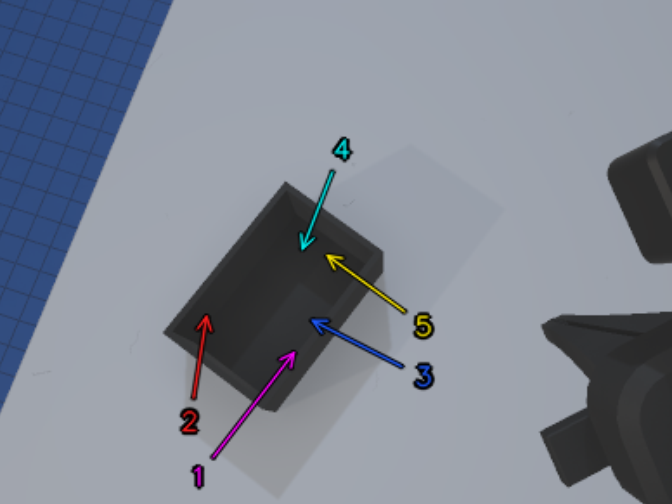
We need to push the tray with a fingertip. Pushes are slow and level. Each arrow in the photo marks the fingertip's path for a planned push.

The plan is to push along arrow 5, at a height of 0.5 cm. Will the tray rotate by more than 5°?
Yes.
